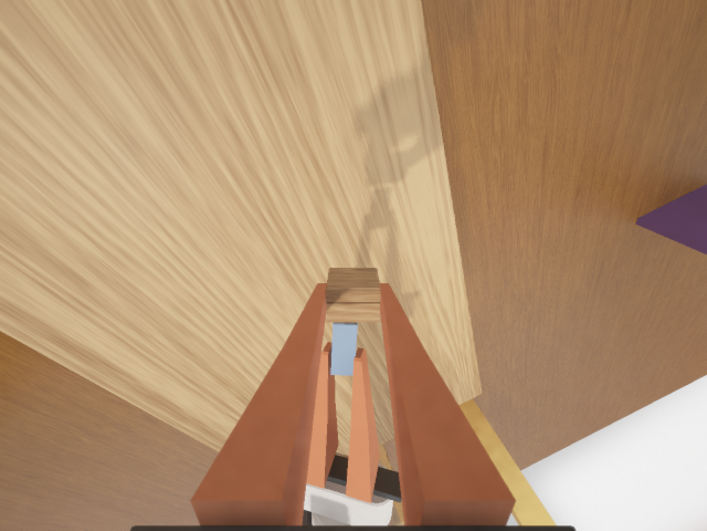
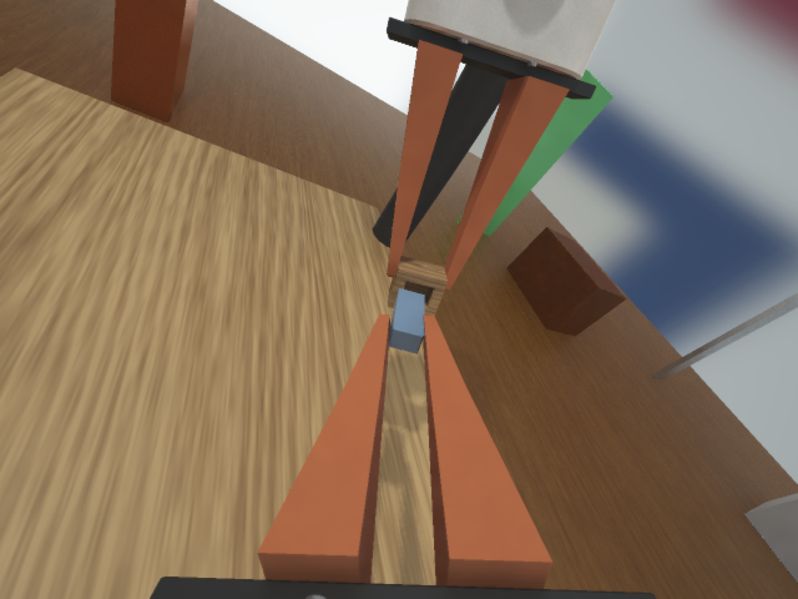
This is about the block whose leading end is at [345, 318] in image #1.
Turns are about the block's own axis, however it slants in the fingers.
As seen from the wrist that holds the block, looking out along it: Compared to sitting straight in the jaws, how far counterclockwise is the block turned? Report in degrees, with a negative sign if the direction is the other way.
-15

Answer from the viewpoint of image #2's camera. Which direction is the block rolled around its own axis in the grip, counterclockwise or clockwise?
clockwise

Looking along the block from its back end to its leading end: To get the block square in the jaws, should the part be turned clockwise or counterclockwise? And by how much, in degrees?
counterclockwise, 15°

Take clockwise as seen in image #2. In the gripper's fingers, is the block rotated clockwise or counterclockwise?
clockwise
